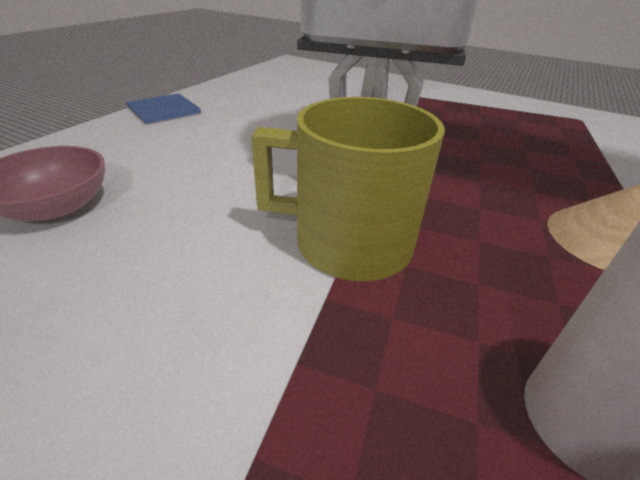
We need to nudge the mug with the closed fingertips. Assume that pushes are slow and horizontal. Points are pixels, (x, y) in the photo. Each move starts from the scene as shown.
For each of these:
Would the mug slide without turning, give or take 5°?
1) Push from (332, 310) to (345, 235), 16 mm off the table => Yes
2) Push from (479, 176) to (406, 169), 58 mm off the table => Yes
